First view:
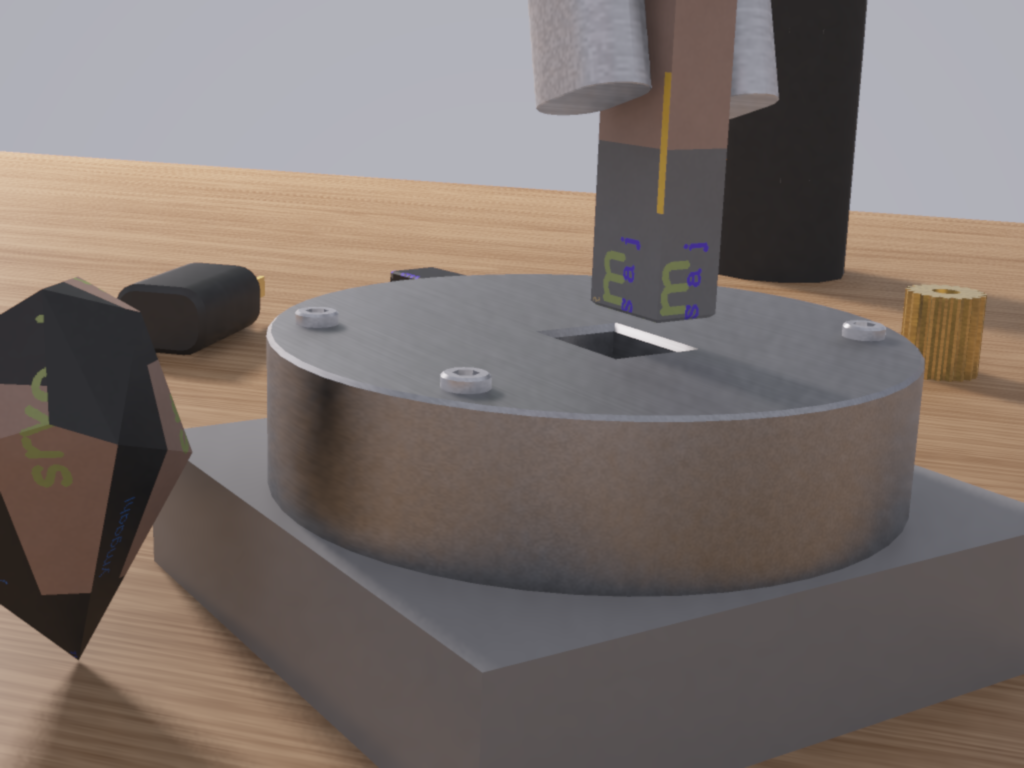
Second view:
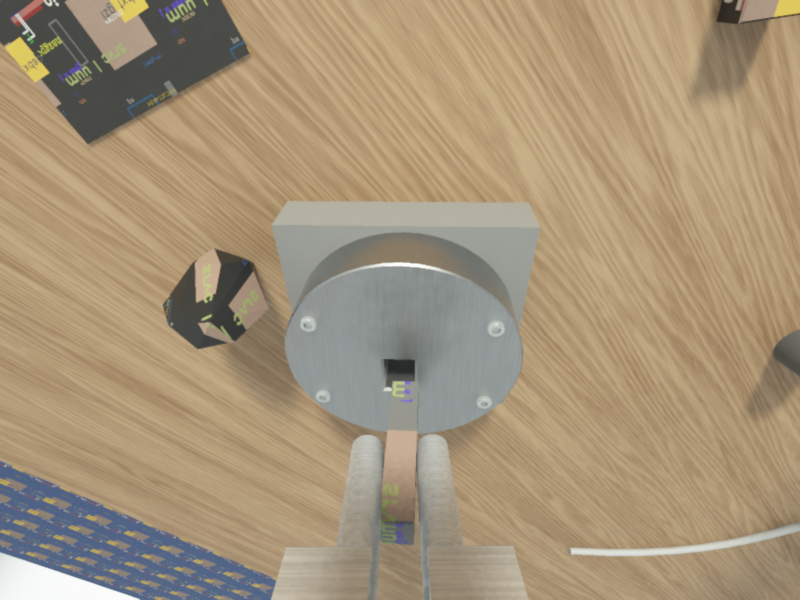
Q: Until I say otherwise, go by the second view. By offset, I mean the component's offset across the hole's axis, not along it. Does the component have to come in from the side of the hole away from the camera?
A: Yes
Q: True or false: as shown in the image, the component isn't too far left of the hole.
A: True
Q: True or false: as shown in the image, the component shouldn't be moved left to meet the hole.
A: False
